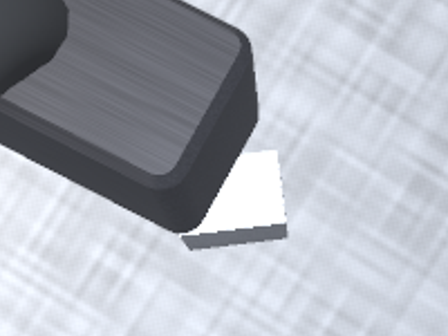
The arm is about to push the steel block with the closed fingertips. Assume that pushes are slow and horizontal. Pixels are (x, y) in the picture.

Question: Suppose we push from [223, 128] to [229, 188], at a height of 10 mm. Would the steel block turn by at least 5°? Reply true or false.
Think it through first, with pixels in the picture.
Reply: In the picture, it goes mostly down.
The center of mass is at [231, 202].
The push's line passes through the center of mass.
Pushing down, through the center of mass, slides it with almost no turn.
Answer: false
